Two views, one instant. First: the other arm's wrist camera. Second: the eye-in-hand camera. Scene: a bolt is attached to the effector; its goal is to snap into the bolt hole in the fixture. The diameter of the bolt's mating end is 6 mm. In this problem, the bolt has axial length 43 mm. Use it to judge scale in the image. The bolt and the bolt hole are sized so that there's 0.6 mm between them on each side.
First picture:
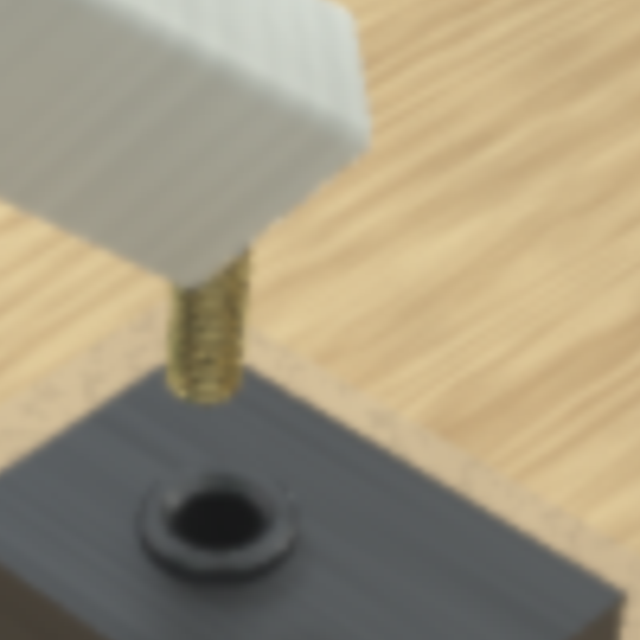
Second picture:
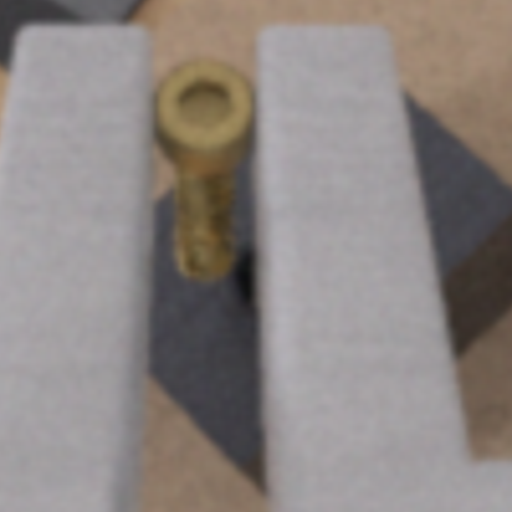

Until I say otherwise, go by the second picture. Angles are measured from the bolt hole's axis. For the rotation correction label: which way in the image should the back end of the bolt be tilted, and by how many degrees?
Left, 13°
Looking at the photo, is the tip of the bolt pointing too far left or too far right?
It's pointing too far left.
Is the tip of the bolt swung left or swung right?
It's swung left.
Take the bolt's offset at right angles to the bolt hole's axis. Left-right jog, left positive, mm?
-4.7 mm
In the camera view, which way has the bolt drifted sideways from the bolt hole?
To the left
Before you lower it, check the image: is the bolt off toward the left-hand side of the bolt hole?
Yes
